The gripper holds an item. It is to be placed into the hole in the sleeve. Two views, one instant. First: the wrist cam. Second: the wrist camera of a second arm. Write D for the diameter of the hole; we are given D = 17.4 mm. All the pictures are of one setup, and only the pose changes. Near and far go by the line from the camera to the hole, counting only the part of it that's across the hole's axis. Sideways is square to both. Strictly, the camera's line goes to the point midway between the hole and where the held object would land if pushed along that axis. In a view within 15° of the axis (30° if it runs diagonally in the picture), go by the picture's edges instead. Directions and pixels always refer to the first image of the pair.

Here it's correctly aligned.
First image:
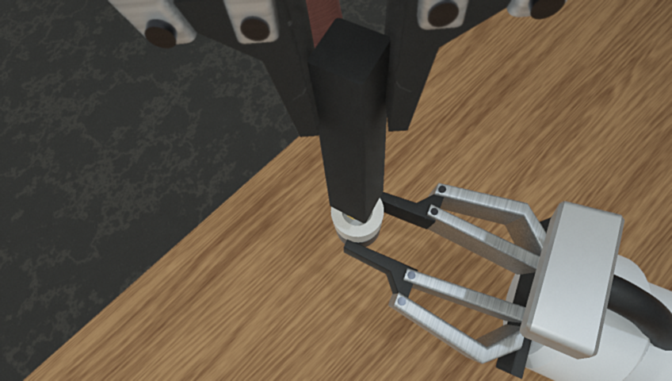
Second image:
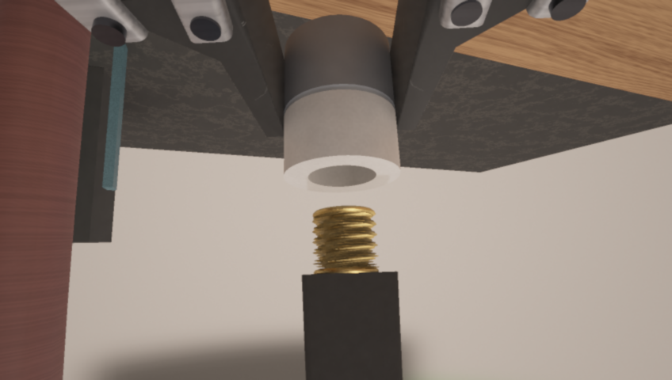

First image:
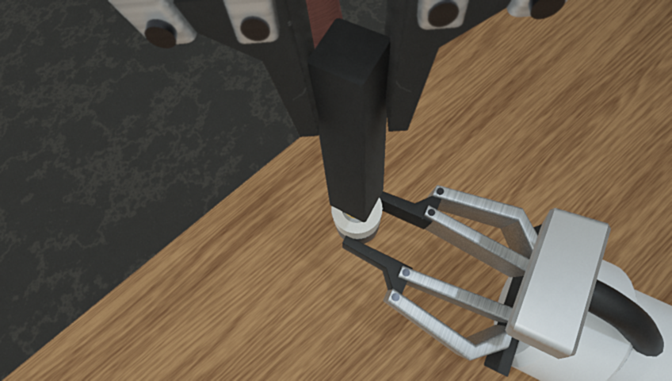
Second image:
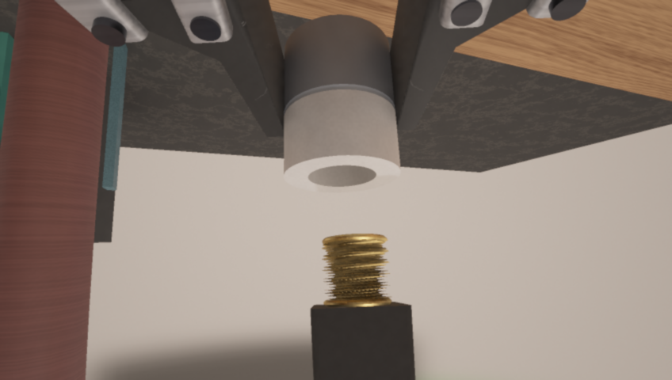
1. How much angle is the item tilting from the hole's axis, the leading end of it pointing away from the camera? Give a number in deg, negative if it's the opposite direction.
0
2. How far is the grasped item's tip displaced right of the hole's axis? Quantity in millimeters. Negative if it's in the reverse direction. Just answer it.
0
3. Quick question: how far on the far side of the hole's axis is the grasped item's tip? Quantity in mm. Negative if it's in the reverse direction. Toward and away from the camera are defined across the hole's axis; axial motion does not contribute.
-3
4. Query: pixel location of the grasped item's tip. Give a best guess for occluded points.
[356, 204]
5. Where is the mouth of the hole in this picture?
[356, 208]
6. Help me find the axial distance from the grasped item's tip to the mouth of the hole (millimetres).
16

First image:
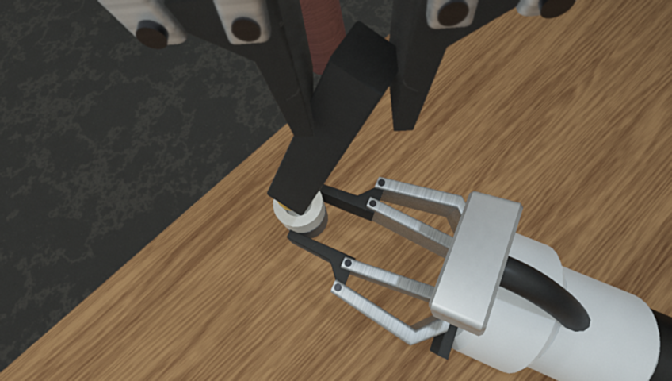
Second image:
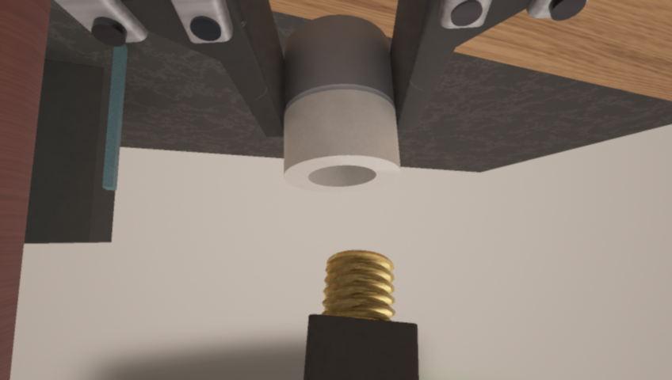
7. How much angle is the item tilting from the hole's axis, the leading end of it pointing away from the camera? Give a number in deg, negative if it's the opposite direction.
13
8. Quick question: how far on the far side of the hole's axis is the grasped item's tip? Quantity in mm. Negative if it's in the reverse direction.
-3
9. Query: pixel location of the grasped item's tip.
[290, 196]
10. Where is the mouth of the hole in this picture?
[297, 202]
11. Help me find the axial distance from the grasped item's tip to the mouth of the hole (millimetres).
22

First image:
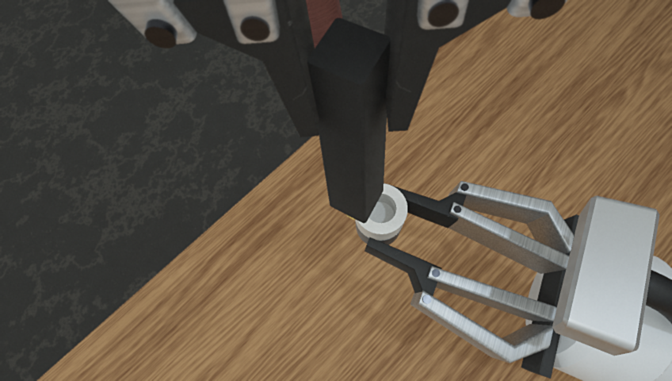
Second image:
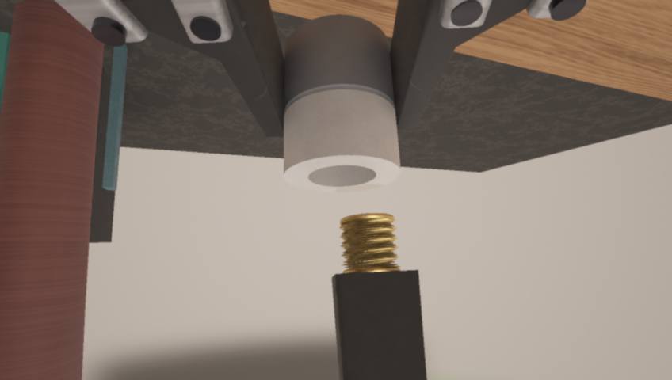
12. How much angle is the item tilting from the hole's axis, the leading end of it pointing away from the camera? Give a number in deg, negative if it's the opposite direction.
1
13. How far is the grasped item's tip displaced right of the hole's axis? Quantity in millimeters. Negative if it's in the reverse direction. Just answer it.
-13
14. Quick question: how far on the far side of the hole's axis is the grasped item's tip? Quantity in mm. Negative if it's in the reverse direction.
-2
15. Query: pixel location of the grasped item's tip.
[356, 205]
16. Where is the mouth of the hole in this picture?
[380, 208]
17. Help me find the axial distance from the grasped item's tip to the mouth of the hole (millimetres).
9
